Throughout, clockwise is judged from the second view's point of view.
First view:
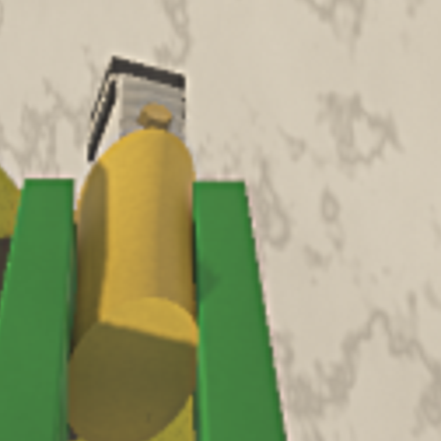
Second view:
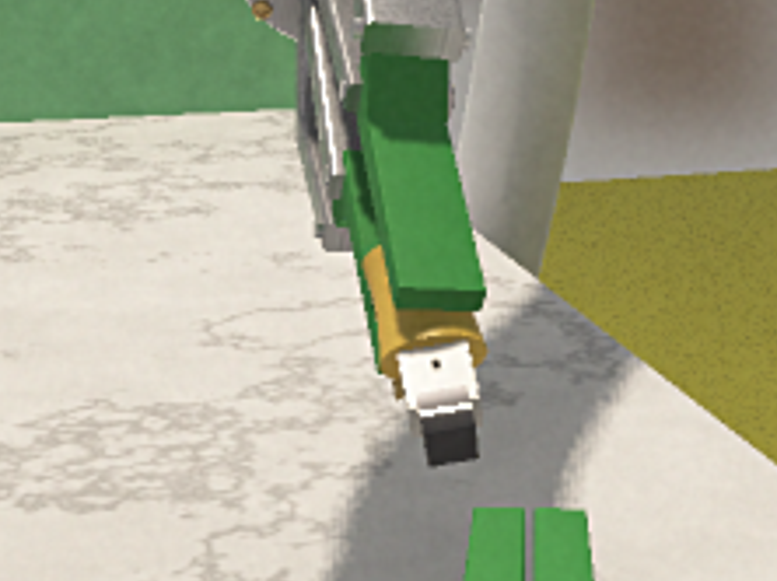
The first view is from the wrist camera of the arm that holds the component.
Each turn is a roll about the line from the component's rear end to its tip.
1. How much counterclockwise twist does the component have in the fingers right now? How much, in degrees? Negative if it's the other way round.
16.7

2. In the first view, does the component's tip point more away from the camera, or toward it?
away
